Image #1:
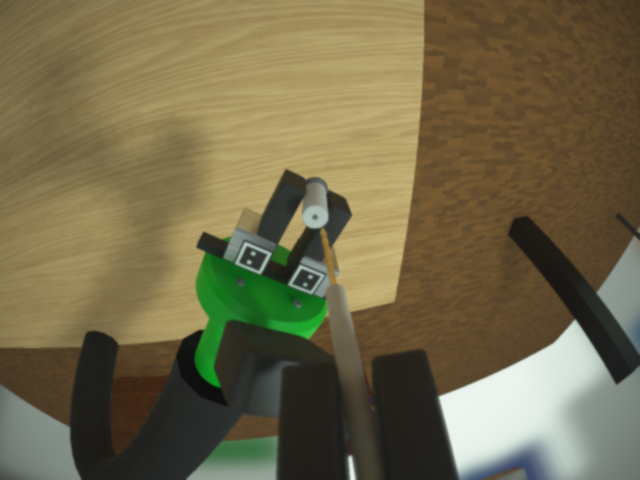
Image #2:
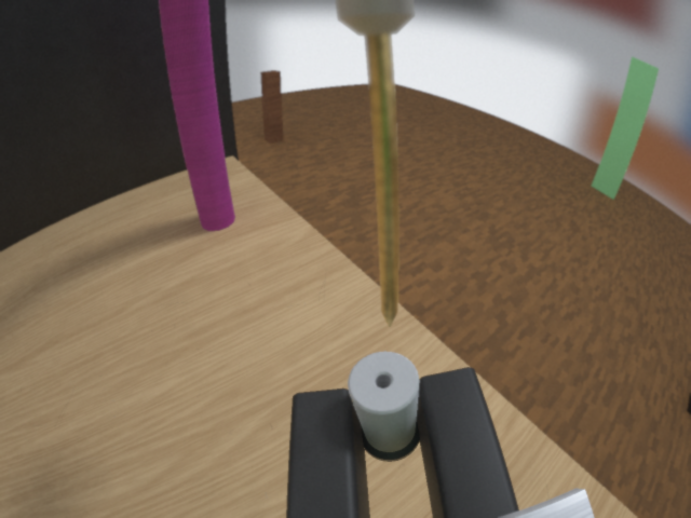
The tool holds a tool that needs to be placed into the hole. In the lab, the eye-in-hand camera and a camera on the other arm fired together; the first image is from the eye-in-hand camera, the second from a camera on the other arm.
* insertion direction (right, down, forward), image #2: [0.16, 0.74, 0.65]
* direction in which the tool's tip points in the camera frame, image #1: [-0.10, -0.56, 0.82]

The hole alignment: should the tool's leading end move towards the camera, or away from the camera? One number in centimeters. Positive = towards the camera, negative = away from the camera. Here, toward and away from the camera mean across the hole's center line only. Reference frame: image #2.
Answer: 0.28

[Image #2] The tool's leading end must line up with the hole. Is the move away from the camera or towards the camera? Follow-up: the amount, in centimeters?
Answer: 0.28 cm towards
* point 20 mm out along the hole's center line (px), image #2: (371, 303)
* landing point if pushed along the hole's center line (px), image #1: (321, 214)
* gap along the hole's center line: 1.13 cm
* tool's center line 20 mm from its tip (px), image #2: (387, 200)
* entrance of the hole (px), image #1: (314, 217)
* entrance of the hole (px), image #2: (383, 380)
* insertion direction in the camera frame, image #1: [-0.02, -0.57, 0.82]

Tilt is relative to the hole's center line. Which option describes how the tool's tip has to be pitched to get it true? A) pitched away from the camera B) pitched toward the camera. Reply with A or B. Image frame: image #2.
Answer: A
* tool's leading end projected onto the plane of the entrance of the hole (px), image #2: (392, 364)
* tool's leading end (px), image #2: (389, 326)
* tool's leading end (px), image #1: (322, 228)
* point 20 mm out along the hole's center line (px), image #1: (315, 242)

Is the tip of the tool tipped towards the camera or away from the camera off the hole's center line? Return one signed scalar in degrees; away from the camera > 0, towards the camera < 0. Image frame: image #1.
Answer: 0
